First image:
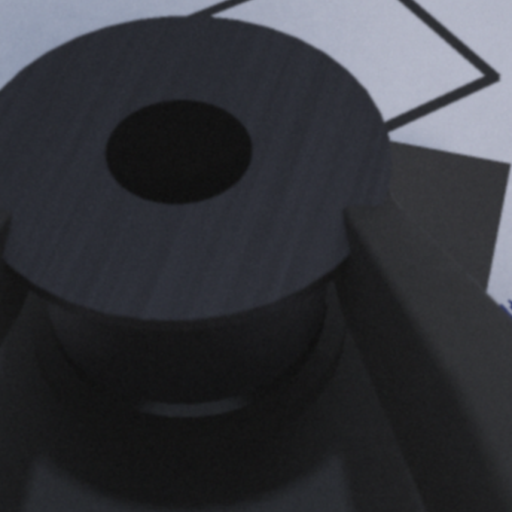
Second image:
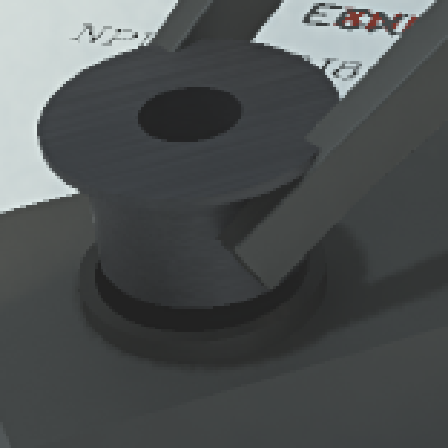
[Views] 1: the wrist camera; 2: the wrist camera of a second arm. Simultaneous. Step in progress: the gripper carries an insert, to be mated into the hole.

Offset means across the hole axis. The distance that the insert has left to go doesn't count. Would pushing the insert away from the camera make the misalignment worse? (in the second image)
Yes
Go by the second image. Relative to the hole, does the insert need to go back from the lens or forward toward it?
Forward toward the lens, 0.6 mm.
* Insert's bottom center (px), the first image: [187, 286]
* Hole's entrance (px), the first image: [188, 299]
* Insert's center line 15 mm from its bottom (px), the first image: [182, 213]
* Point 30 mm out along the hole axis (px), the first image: [179, 147]
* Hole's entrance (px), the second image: [202, 265]
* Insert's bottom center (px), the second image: [205, 243]
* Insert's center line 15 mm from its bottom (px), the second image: [196, 171]
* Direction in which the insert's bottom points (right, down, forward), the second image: [0.04, 0.76, 0.64]
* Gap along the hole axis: 4.3 mm
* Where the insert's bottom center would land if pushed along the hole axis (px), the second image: [207, 263]
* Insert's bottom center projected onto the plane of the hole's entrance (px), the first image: [188, 305]
